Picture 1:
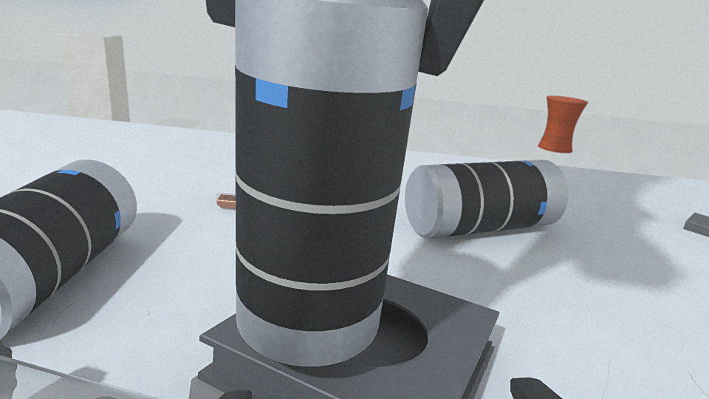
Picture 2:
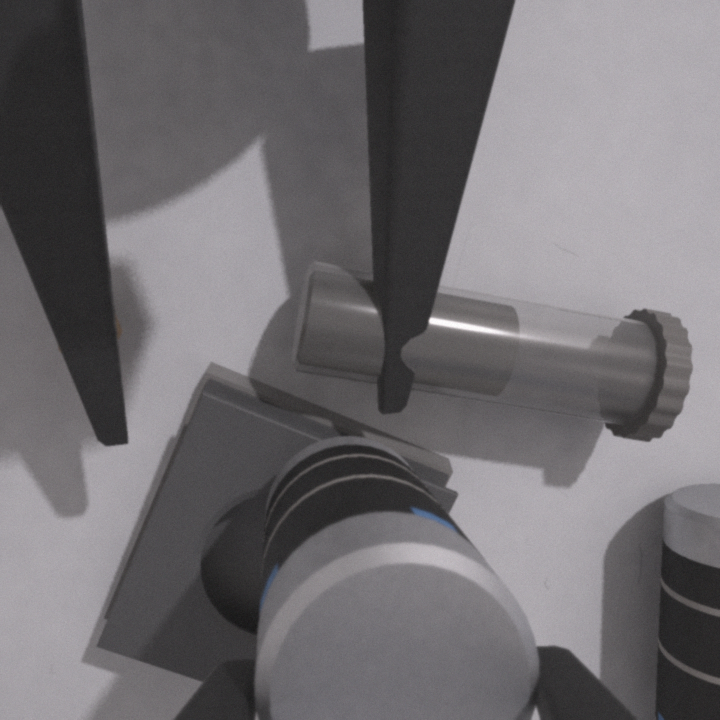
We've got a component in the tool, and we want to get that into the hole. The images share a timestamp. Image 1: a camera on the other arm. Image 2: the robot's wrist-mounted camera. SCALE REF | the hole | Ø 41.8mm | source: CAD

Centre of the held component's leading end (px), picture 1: [308, 320]
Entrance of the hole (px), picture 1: [363, 321]
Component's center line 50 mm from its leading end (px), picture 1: [321, 147]
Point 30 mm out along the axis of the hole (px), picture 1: [377, 234]
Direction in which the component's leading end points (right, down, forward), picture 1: [-0.10, 0.90, 0.42]
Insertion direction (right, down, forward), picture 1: [-0.13, 0.95, 0.28]
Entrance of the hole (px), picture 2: [281, 569]
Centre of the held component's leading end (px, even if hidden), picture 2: [345, 513]
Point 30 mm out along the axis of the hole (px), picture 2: [279, 635]
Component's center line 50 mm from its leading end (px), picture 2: [370, 591]
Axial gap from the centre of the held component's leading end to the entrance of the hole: 9.5 mm
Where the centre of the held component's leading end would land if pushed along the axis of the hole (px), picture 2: [342, 497]
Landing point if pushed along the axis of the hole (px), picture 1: [304, 349]

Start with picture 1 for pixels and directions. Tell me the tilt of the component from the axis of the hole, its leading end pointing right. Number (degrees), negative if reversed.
1

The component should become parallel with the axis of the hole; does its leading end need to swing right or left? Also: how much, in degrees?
Left, 1 degree

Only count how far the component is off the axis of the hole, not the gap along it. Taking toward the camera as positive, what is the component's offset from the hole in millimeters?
19.1 mm

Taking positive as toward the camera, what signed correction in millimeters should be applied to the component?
-19.1 mm

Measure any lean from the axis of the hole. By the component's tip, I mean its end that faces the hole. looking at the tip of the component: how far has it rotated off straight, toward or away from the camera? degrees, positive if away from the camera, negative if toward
+8°

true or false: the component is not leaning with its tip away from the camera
false

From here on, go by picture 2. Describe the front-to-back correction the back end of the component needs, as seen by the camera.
Leaning away from the camera

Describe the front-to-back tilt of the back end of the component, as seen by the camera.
Leaning toward the camera
